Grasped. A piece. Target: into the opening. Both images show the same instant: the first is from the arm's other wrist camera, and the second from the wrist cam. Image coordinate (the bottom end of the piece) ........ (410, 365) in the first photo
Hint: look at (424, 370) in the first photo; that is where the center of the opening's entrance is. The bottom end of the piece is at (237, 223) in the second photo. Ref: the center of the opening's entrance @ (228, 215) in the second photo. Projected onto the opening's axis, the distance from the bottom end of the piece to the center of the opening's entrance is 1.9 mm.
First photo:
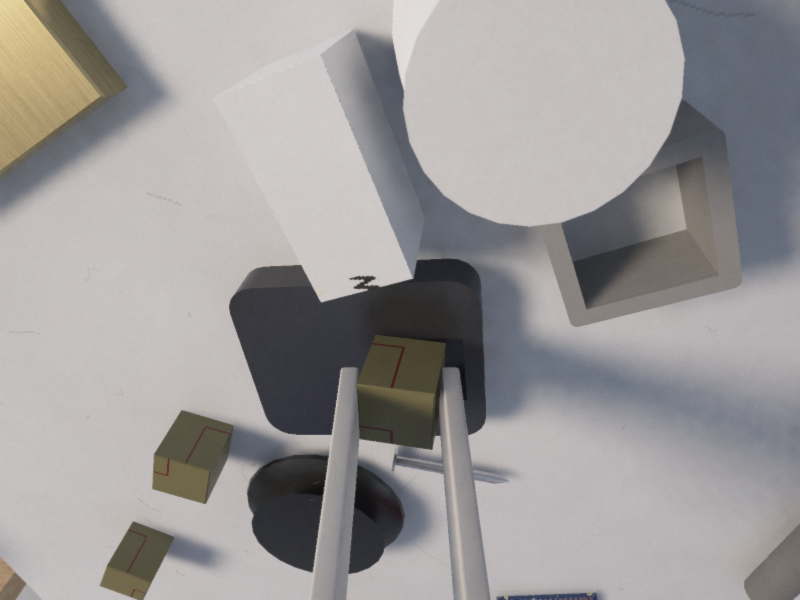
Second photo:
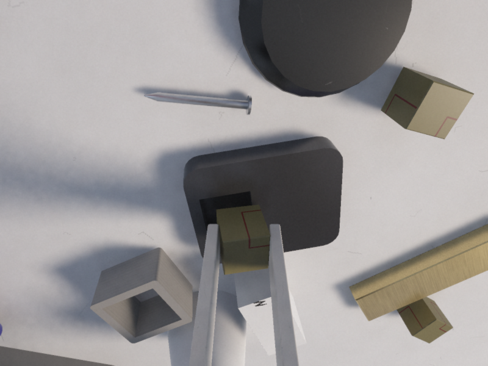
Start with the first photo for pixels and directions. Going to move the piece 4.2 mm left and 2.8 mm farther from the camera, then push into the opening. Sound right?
Not yet. That move goes the wrong way. Tilt the piece's tail end 4.0° right, pivoting on its leading end. Roll it 6.7° counterclockwise, as seen from its tail end. Shift the piece 4.2 mm right and 2.8 mm farther from the camera. Then guide it straight in.
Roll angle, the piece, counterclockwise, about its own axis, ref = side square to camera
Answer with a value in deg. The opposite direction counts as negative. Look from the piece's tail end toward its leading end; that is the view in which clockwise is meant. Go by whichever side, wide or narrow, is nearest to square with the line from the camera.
11.1
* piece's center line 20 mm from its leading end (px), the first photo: (395, 417)
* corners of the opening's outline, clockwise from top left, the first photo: (380, 339), (462, 338), (466, 399), (390, 400)
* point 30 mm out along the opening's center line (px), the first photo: (414, 455)
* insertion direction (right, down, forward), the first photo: [0.12, -0.55, 0.82]
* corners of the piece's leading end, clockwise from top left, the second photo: (217, 209), (257, 204), (256, 235), (218, 240)
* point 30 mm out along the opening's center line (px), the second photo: (235, 265)
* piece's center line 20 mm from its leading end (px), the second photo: (246, 255)
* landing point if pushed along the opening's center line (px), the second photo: (237, 220)
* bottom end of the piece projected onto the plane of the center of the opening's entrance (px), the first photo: (410, 360)
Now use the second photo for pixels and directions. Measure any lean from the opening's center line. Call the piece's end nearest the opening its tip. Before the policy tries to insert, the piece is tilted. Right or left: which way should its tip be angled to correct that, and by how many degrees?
Right, 3.9 degrees
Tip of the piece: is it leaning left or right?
Left.
